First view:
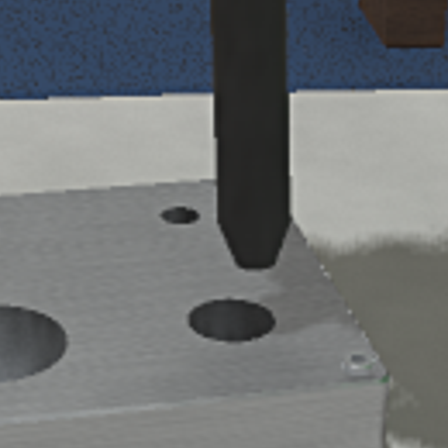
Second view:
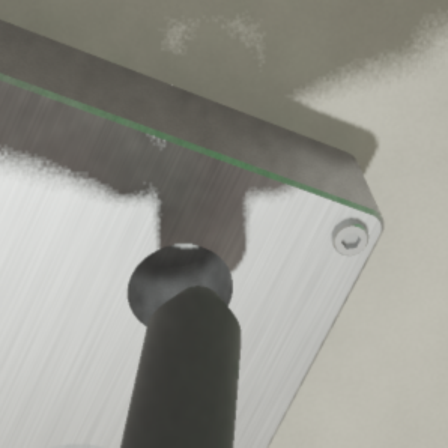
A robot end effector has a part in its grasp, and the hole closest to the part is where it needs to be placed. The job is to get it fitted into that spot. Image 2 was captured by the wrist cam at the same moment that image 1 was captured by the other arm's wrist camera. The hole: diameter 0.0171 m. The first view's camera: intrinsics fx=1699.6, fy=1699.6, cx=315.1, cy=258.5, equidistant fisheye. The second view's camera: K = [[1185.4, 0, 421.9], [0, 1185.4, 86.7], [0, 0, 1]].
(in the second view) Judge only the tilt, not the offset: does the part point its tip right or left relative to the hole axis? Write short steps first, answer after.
Tip at (198, 308)
30 mm back along its center line: (180, 424)
If it were straight, that would be at (212, 428)
The difference has a component of 31.3 px left
At about 7.9 px/mm, that's 31.3 / 7.9 = 4.0 mm
Its back end leans asin(4.0 / 30) = 8° that way, so its tip points right
Answer: Right

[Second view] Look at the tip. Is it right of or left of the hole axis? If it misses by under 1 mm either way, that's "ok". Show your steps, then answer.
Tip at (198, 308), hole at (180, 290)
Gap along the axis ≈ 12.1 mm
Pushed straight in, it lands at (193, 269)
Its miss has a component of 14.8 px right
Scale that way ≈ 6.29 px/mm
Offset = 14.8 / 6.29 = 2.4 mm
Answer: Right

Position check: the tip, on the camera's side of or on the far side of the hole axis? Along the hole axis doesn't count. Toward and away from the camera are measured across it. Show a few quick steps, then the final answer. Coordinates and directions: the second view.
The second view: tip at (198, 308), hole at (180, 290)
The first view: tip at (255, 263), hole at (231, 320)
Let g be the gap along the axis, d the offset away from the second view's camera, and s the offset to the right in the second view
s ≈ 2.4 mm
In the second view it looks 3.0 mm out along the axis: 0.51 g + 0.86 d - 0.01 s = 3.0
In the first view it looks 10.9 mm out along the axis: 0.87 g - 0.34 d - 0.36 s = 10.9
Solving: g = 12.1 mm, d = -3.7 mm
Answer: Camera's side

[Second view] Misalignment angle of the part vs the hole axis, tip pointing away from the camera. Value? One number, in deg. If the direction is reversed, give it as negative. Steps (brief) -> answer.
Tip at (198, 308)
30 mm back along its center line: (180, 424)
If it were straight, that would be at (212, 428)
The difference has a component of 7.4 px towards the camera
At about 6.38 px/mm, that's 7.4 / 6.38 = 1.2 mm
Its back end leans asin(1.2 / 30) = 2° that way, so its tip points away from the camera
Answer: +2
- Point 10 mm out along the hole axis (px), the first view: (232, 274)
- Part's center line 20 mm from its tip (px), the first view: (252, 162)
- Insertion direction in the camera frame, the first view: [-0.05, 0.89, 0.46]
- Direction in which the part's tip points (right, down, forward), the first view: [0.02, 0.94, 0.35]
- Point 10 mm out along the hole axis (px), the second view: (184, 323)
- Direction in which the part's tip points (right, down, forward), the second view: [-0.10, -0.33, 0.94]
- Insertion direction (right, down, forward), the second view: [-0.24, -0.35, 0.90]
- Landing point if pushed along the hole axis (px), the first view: (253, 318)
